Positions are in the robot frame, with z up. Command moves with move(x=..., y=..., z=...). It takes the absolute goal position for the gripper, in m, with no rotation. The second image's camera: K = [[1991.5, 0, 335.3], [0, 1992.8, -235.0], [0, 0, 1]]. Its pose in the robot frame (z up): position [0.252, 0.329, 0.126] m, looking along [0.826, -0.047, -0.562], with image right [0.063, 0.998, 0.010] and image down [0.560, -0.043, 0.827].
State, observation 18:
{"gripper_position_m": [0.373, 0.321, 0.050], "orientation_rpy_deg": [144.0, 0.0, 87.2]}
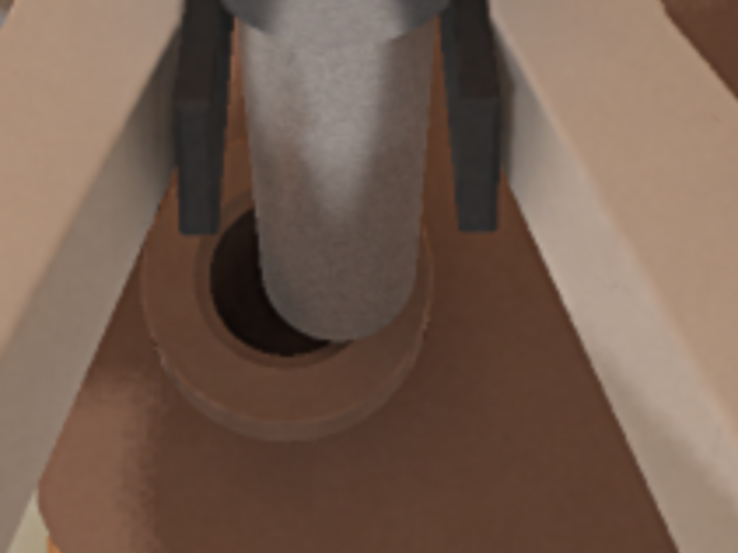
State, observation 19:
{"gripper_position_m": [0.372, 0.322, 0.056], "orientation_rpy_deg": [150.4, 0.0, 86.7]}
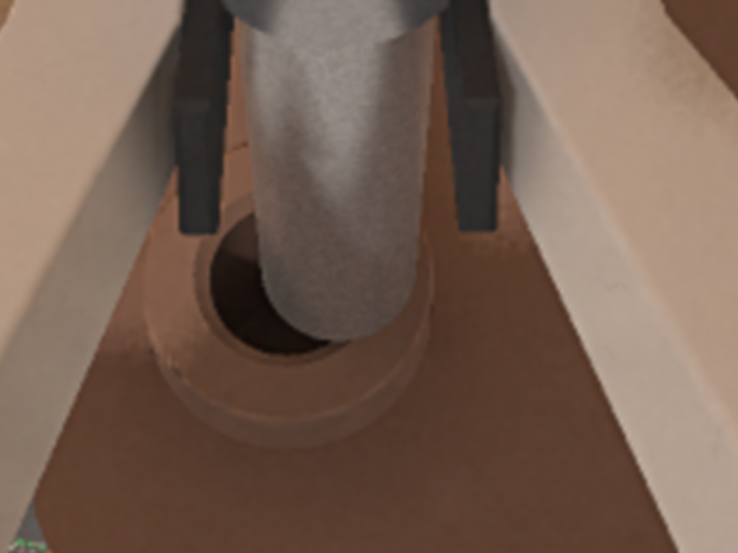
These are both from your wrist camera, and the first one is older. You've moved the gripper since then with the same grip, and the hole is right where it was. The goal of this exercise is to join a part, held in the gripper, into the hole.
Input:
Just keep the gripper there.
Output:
move(x=0.372, y=0.322, z=0.056)
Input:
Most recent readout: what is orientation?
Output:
[150.4, 0.0, 86.7]
